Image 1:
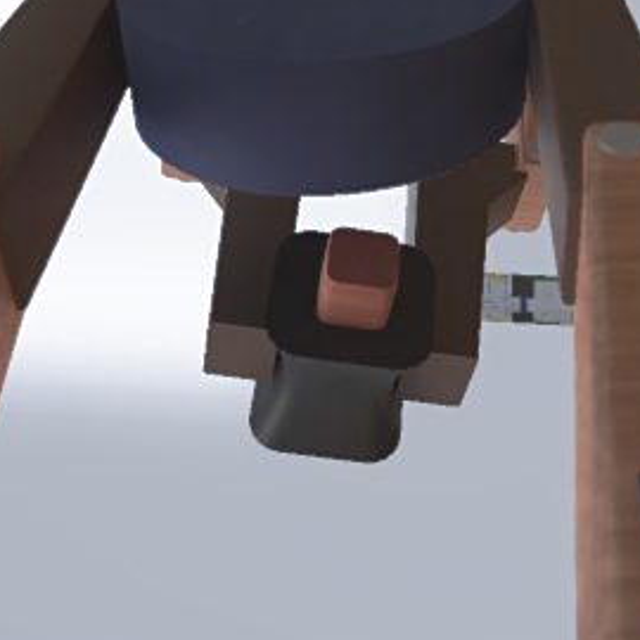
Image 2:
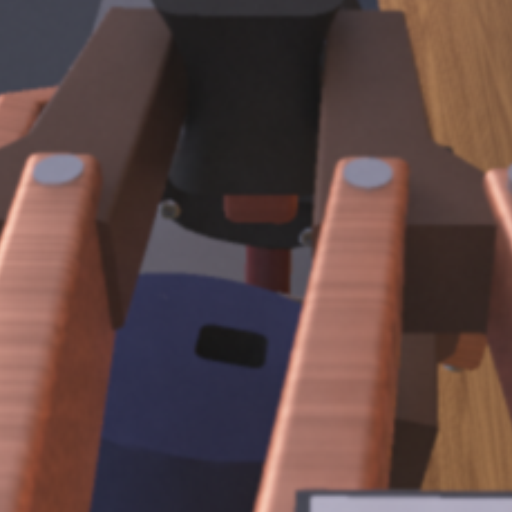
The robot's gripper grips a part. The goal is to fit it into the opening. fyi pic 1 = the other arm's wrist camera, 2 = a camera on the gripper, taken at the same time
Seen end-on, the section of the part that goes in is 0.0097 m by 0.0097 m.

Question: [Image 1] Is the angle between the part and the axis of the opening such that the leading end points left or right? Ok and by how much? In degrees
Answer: right, 10.5°

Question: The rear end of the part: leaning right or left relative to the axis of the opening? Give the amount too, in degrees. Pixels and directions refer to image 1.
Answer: left, 10.5°

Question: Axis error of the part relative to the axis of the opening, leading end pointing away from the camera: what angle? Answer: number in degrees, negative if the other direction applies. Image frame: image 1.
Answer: -17.8

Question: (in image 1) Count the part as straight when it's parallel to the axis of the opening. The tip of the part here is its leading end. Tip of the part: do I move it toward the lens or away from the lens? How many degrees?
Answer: Away from the lens, 17.8°

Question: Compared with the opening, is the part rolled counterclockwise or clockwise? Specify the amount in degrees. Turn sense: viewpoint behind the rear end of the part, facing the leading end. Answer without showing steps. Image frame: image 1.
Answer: 0.0°

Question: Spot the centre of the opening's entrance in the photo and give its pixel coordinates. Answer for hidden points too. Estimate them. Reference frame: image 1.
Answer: (356, 106)

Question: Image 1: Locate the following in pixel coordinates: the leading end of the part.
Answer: (363, 256)

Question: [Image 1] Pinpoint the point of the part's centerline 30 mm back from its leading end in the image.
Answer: (332, 379)

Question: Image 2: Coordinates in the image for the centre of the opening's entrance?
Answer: (232, 345)

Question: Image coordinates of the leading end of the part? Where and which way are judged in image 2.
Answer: (262, 201)

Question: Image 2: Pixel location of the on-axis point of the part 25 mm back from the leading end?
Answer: (255, 42)

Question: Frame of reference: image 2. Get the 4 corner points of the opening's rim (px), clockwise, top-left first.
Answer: (201, 322), (268, 334), (264, 370), (192, 357)

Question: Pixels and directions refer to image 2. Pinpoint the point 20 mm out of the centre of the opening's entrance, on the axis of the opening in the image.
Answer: (259, 216)

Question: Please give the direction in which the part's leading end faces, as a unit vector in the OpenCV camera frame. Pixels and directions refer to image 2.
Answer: [-0.01, 0.87, 0.50]

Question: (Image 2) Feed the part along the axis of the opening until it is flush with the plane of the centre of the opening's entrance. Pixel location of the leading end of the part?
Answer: (233, 343)

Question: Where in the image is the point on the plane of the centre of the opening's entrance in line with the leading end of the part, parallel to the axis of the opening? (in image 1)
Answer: (356, 108)
